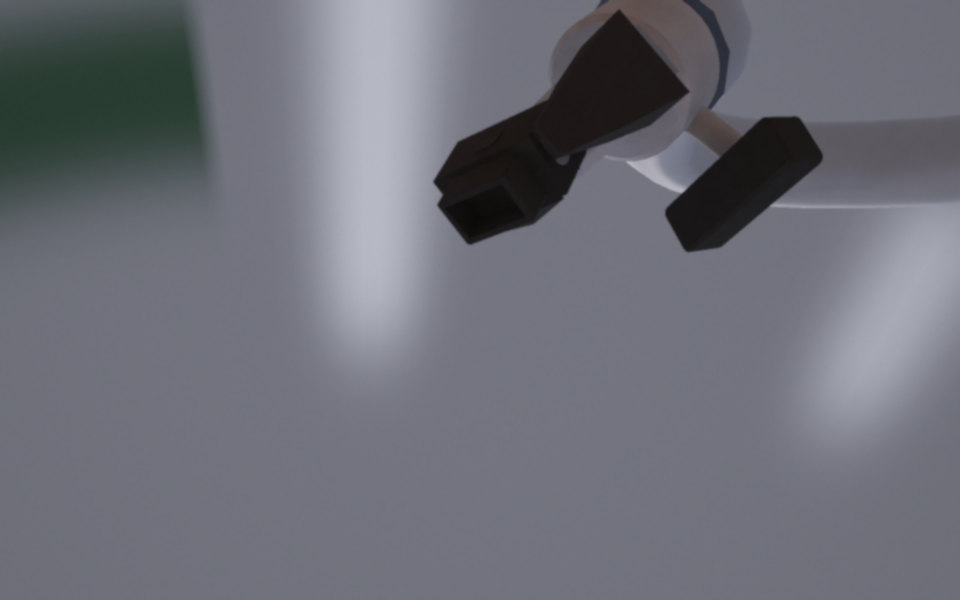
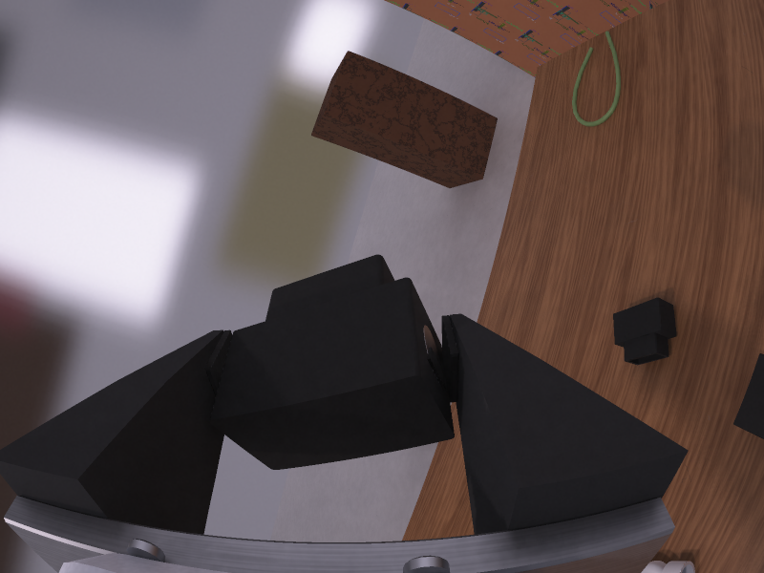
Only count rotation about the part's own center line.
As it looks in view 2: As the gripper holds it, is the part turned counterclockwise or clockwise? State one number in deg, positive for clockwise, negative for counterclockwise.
-16.9
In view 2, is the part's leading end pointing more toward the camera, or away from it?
away
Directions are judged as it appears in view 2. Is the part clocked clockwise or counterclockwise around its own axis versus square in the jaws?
counterclockwise
